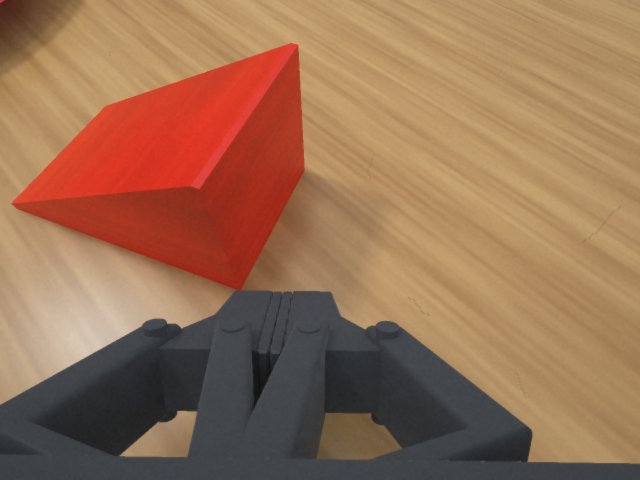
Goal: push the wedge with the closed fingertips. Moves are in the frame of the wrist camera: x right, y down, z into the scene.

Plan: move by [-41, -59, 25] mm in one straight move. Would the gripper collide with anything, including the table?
Yes.

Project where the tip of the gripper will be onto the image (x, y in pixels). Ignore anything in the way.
[161, 112]

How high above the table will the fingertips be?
22 mm

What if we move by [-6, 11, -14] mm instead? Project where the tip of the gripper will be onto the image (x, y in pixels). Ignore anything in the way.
[251, 379]

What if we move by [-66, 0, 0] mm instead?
[22, 316]
